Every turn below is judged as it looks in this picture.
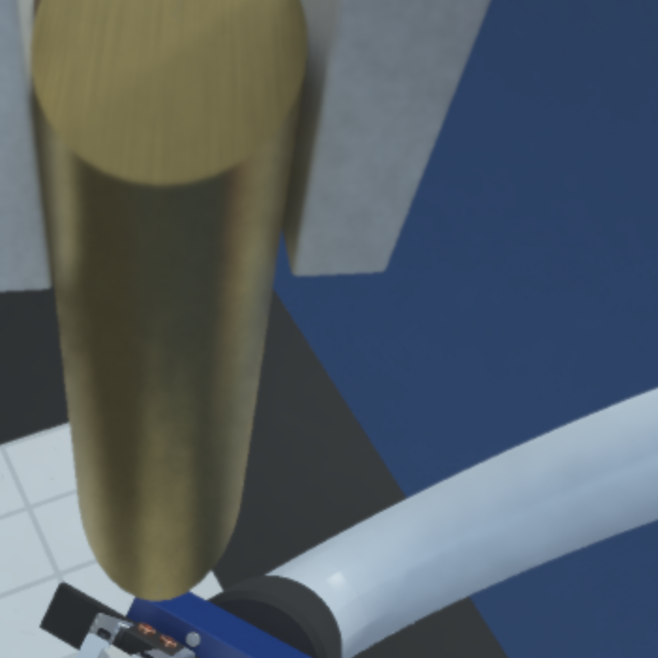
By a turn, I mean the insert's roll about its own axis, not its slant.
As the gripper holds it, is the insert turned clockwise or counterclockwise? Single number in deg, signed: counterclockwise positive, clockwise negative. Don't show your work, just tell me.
-7

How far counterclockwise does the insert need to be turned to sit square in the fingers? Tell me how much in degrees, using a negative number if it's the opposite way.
7
